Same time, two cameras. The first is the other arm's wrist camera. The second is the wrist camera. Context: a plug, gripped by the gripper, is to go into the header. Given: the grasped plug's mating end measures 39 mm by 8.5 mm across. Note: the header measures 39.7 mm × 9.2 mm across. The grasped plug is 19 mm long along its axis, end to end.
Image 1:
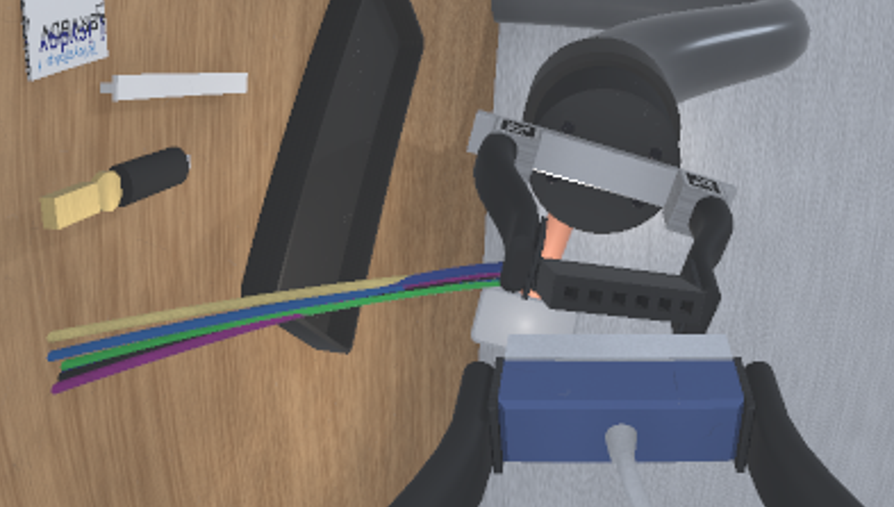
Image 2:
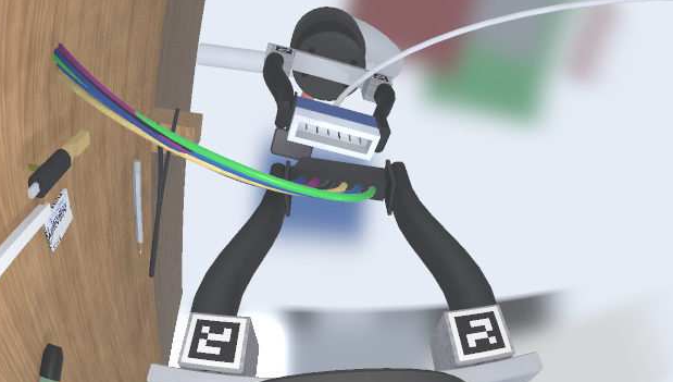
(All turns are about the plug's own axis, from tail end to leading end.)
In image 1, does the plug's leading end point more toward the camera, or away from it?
toward
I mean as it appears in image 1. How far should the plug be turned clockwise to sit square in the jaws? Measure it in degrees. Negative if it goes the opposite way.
6
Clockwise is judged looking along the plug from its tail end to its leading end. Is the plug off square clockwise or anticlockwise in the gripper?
clockwise
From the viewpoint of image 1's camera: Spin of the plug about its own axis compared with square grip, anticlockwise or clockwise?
anticlockwise
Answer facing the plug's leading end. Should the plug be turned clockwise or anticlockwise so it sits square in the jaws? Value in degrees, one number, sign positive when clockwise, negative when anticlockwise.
6
